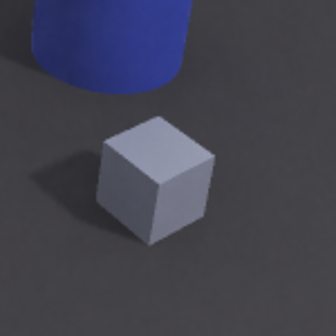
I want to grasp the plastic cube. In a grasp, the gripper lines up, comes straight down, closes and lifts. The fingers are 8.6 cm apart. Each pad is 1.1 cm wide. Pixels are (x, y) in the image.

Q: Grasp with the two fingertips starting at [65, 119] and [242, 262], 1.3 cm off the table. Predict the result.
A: It's held firmly, and lifts cleanly.
